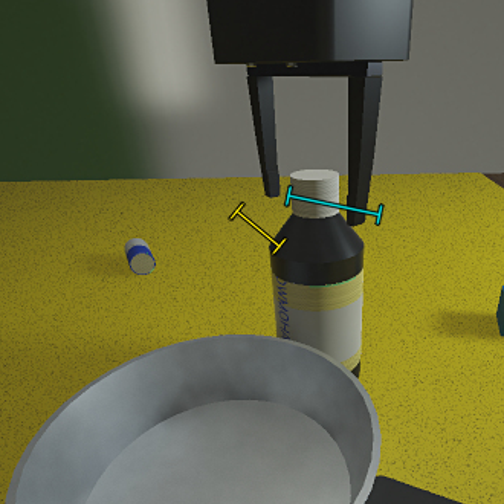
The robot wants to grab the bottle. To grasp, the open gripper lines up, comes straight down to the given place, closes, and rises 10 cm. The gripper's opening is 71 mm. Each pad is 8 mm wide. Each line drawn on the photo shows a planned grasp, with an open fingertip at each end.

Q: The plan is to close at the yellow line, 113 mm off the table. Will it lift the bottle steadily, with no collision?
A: No.
